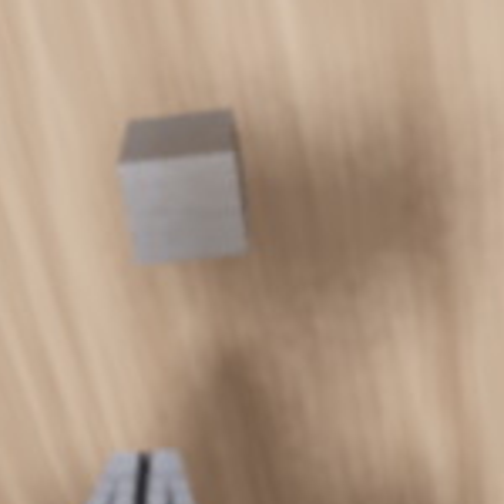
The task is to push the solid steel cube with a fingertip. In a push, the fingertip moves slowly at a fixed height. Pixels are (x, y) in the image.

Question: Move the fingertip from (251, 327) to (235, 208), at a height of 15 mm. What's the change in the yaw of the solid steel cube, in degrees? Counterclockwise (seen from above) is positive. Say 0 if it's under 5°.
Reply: 21
